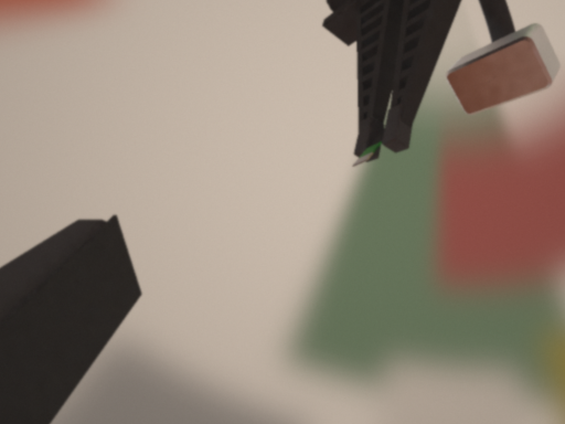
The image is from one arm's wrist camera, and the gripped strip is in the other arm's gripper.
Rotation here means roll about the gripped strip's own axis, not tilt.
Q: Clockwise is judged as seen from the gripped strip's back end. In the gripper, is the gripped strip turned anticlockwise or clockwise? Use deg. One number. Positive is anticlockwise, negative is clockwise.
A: -5

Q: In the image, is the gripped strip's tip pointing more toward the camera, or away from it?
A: Toward

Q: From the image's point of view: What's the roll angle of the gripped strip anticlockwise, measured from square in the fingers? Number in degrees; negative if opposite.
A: +5
